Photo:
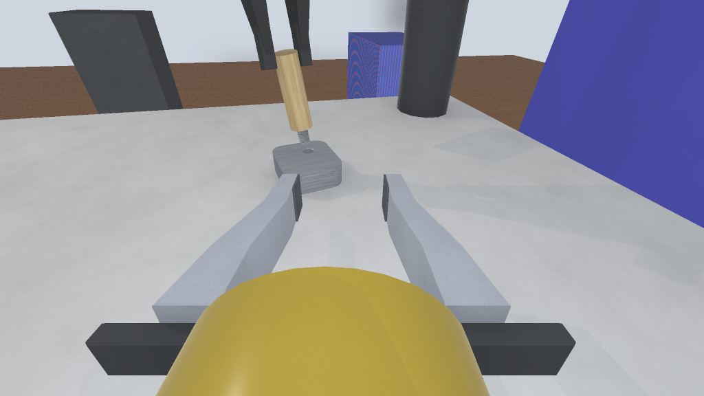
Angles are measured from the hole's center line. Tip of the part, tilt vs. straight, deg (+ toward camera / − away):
-4°

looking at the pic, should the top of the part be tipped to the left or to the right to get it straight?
right

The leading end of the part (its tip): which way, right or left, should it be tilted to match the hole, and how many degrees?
Left, 7°

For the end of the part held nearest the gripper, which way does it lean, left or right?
left

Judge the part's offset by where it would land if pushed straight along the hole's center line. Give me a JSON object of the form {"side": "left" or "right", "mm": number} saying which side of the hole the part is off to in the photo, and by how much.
{"side": "left", "mm": 2.8}

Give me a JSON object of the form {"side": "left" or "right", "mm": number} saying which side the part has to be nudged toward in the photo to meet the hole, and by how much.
{"side": "right", "mm": 2.8}
